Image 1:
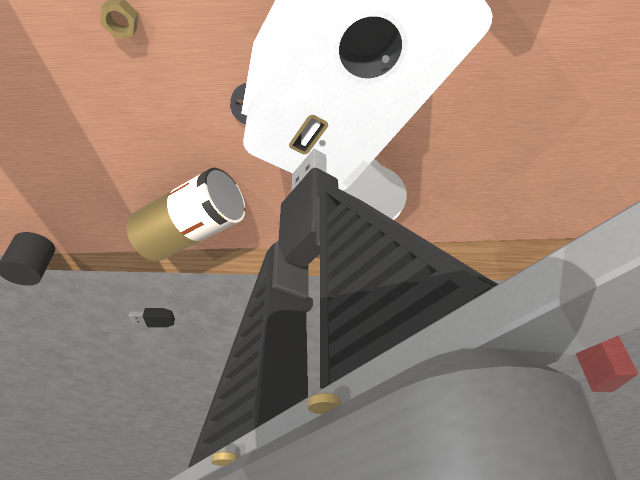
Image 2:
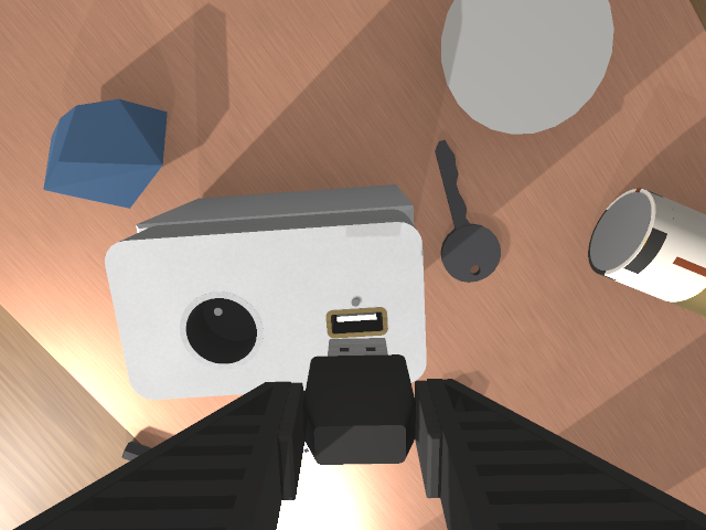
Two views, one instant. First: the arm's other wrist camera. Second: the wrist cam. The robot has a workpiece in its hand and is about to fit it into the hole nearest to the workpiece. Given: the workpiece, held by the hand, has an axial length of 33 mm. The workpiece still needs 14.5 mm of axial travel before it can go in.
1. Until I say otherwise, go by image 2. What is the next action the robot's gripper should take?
Turn the workpiece 3° anticlockwise, as seen from its tail end. Then guide it straight in.
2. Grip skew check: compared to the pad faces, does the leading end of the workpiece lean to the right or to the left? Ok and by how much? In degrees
0°
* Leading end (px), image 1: x=308, y=164
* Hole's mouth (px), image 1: x=308, y=135
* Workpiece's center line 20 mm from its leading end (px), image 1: x=308, y=212
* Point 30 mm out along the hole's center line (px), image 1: x=308, y=200
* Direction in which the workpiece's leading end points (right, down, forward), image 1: [-0.01, -0.75, 0.66]
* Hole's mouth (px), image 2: x=357, y=322
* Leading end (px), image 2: x=357, y=347
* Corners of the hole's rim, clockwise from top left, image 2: x=330, y=314, x=382, y=311, x=383, y=330, x=332, y=334
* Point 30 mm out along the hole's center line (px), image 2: x=357, y=384
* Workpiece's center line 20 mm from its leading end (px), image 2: x=358, y=397
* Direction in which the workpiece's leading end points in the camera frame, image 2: [0.00, -0.27, 0.96]
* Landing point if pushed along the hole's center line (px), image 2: x=357, y=322
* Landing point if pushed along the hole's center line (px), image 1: x=308, y=135
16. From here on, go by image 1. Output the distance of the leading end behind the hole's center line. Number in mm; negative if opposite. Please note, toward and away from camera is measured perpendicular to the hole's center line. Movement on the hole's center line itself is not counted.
+0.1
